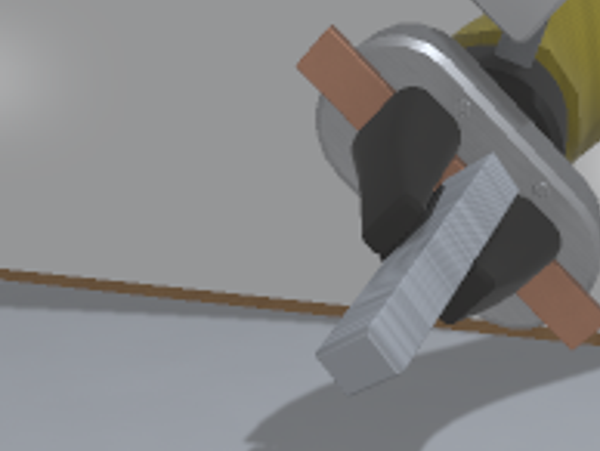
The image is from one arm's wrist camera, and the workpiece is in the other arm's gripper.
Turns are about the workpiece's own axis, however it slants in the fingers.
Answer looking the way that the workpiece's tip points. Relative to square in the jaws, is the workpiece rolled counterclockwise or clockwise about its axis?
counterclockwise
